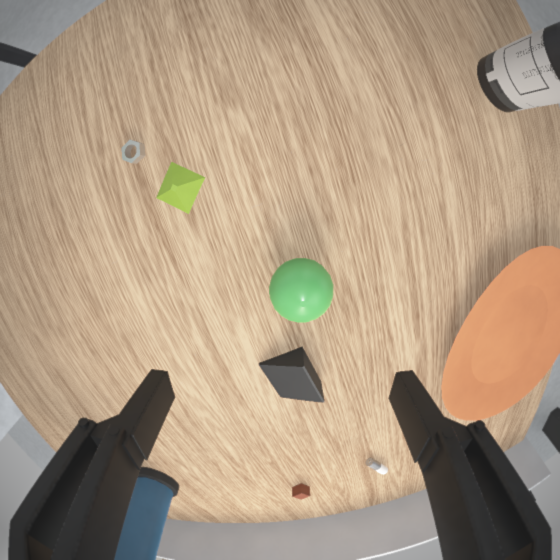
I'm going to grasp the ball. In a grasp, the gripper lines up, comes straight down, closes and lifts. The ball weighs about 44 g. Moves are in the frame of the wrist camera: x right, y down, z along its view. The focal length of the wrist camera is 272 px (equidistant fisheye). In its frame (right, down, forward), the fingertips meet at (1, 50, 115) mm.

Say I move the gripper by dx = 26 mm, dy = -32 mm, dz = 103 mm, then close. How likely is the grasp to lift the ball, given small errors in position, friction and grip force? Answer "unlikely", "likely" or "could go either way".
likely
